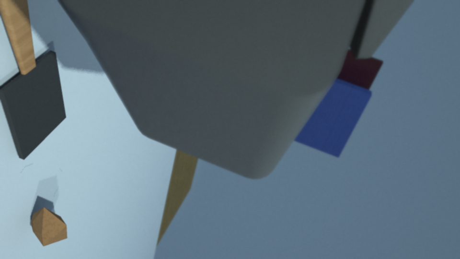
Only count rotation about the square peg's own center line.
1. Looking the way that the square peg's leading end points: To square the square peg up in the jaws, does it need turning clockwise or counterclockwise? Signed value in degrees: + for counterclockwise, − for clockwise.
22
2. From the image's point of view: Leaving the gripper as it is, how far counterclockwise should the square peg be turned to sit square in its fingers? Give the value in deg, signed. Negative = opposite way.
22
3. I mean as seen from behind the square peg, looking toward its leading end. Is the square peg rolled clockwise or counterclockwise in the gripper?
clockwise
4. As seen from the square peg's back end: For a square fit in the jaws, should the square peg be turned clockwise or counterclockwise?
counterclockwise
